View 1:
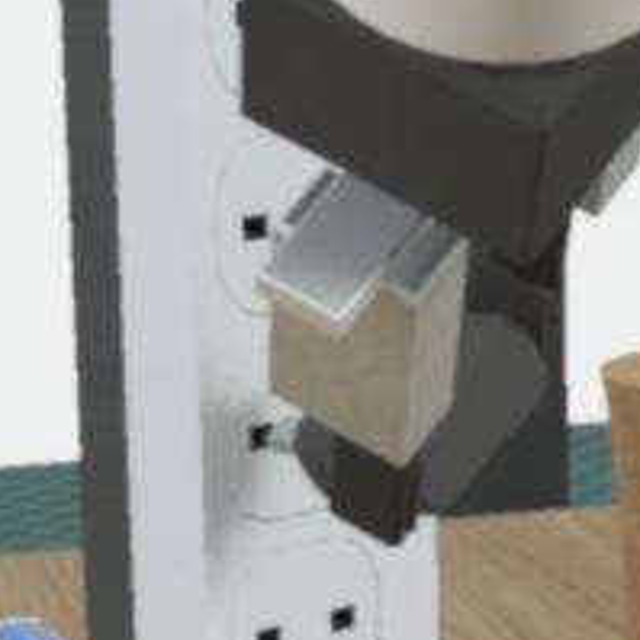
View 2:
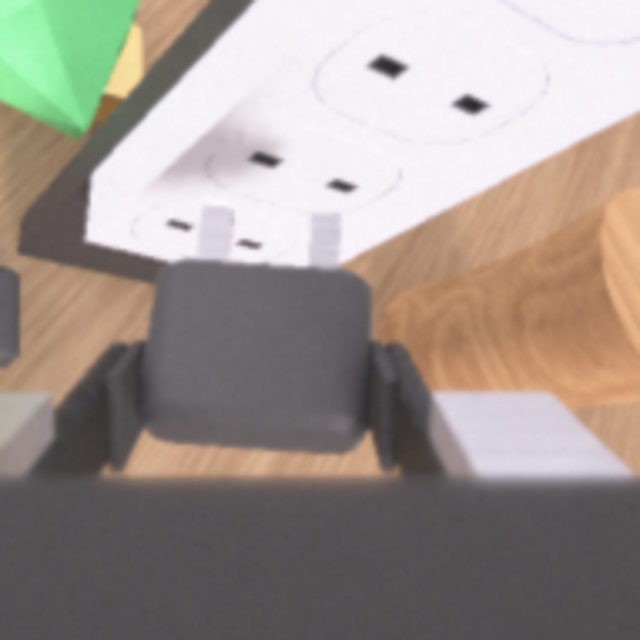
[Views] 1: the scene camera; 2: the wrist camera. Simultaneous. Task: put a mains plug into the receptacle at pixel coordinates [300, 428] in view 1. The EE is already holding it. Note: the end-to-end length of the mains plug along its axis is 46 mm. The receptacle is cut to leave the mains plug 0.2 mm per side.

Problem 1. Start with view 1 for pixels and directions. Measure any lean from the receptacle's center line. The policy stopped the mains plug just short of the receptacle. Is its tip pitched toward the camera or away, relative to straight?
Its tip is pitched away from the camera.

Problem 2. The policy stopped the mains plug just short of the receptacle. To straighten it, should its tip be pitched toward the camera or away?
Its tip should be pitched toward the camera.

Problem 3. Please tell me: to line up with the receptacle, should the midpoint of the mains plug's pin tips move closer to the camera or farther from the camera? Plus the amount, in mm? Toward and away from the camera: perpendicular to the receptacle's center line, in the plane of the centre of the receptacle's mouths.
farther, 18.6 mm

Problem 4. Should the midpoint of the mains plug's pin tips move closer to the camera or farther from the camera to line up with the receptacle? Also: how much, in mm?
farther, 18.6 mm

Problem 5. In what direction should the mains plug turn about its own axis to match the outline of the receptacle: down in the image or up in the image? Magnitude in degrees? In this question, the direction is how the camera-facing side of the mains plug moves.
up, 34 degrees

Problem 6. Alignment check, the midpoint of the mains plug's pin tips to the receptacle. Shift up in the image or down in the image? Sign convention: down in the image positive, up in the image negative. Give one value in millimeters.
6.7

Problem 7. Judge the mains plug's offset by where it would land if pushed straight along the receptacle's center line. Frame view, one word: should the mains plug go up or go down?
down

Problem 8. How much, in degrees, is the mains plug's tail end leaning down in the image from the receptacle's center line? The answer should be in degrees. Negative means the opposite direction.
0

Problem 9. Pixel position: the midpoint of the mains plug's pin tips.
[312, 395]

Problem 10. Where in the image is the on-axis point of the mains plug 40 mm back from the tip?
[452, 413]

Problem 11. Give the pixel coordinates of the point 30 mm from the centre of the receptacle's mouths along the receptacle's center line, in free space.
[411, 445]

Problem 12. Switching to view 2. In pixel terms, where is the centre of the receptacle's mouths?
[304, 173]

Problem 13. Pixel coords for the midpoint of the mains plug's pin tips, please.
[272, 213]

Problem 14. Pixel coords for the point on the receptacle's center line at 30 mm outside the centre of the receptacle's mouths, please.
[305, 294]

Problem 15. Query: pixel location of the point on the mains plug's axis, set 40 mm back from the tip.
[254, 402]

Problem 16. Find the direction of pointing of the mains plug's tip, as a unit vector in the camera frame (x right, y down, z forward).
[0.07, -0.88, 0.47]

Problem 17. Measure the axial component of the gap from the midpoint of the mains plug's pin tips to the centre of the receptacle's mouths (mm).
19.3 mm

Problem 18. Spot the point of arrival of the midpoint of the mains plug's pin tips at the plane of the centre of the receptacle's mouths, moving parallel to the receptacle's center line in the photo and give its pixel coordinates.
[273, 131]

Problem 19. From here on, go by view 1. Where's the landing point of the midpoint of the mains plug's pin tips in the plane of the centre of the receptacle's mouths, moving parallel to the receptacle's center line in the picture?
[241, 385]
